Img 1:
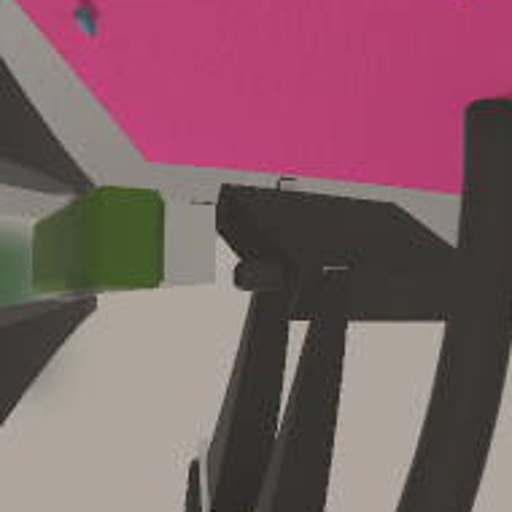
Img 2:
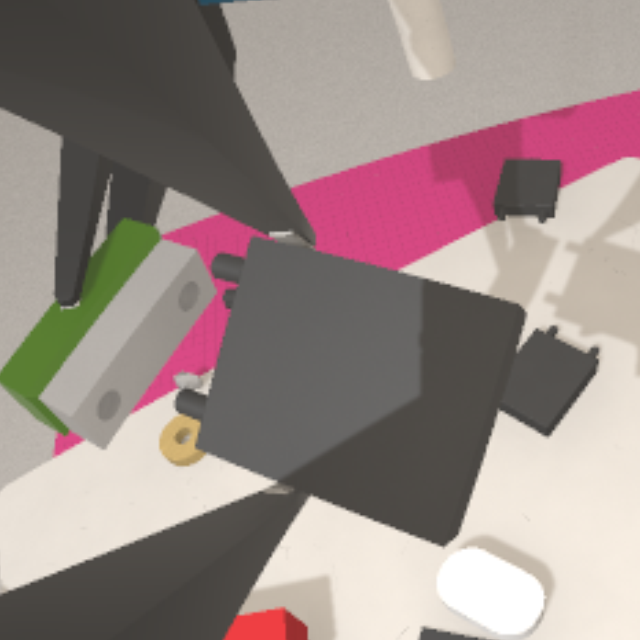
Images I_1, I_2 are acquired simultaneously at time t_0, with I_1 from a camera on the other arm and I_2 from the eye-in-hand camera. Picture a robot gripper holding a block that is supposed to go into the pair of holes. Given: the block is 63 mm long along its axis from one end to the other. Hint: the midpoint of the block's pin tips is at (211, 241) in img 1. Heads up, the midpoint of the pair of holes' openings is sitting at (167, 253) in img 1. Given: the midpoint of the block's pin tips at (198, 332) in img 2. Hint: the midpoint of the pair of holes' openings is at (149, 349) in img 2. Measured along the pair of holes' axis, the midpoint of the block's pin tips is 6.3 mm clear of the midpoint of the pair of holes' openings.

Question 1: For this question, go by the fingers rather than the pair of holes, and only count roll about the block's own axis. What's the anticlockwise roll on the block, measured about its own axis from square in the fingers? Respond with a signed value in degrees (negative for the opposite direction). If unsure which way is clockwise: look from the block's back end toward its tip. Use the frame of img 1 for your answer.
-1
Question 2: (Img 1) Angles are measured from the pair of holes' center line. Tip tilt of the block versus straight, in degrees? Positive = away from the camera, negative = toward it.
+4°
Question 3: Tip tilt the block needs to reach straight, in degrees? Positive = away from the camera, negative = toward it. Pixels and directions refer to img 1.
-4°
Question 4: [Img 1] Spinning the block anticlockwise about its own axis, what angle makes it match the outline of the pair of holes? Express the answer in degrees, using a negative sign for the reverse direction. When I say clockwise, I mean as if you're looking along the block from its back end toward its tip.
-32
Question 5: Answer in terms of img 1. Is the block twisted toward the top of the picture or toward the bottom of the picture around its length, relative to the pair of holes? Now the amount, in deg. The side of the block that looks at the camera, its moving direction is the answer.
Down, 32 deg
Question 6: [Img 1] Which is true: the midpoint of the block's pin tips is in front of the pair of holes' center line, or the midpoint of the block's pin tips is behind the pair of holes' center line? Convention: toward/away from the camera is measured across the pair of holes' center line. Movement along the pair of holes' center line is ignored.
In front
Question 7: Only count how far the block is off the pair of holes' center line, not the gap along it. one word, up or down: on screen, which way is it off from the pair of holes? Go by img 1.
up
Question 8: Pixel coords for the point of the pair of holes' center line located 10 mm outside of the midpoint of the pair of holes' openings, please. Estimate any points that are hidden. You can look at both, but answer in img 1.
(208, 255)
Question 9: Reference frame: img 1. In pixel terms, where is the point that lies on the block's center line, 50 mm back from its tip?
(395, 254)
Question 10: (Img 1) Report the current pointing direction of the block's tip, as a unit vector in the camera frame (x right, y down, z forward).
[-0.96, -0.05, -0.26]
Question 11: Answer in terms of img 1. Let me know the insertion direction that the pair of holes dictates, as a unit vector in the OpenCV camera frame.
[-0.95, -0.04, -0.32]
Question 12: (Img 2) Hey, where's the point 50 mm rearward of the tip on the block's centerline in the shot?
(420, 404)
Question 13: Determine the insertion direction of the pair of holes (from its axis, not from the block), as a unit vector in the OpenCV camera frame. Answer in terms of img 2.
[-0.85, -0.35, 0.40]
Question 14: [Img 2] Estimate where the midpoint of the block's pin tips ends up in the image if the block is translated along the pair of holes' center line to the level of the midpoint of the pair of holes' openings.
(176, 323)
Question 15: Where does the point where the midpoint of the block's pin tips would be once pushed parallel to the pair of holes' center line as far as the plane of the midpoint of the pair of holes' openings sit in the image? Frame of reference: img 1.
(184, 239)
